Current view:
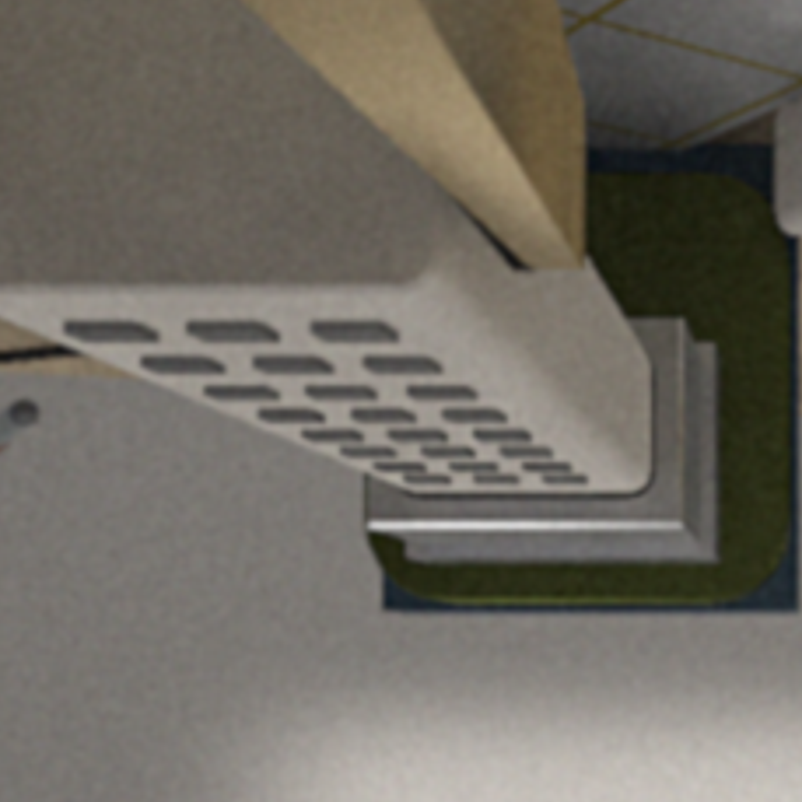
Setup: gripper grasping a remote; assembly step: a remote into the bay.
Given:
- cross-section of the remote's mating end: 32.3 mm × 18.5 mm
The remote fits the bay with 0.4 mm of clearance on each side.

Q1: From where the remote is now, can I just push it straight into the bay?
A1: Yes. It's lined up and straight, so guide it straight in.
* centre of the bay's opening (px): [524, 422]
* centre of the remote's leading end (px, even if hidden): [524, 419]
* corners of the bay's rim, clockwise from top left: [394, 346], [654, 346], [654, 498], [394, 498]

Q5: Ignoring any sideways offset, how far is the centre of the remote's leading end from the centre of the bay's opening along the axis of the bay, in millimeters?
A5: Hard to tell when looking along the axis: about 0 to 14 mm. A look from the side would help.
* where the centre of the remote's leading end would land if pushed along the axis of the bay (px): [524, 419]
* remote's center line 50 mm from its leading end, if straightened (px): [426, 341]
